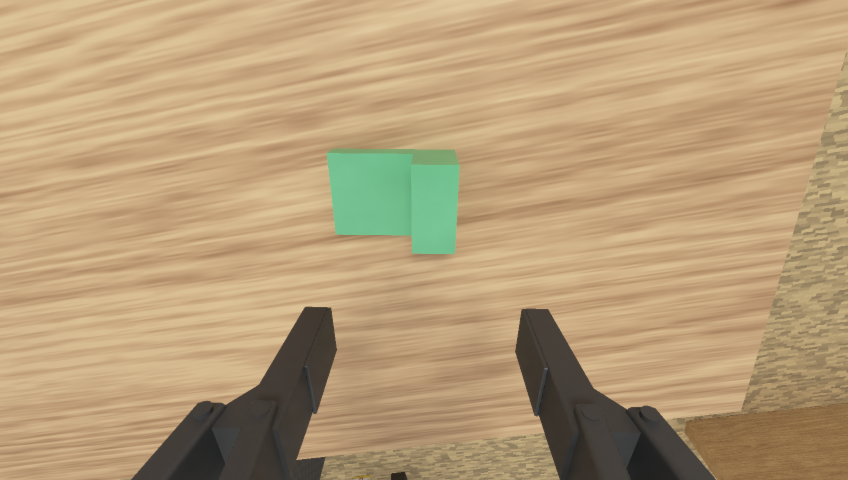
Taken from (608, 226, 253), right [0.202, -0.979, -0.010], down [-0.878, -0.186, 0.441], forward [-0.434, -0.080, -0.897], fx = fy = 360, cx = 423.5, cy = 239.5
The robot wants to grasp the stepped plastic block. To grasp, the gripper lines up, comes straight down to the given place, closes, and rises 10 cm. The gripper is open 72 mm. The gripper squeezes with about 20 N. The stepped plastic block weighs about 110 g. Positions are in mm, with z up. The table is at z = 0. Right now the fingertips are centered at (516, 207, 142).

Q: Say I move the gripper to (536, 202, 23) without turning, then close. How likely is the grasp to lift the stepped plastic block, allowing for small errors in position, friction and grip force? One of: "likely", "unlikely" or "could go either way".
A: likely
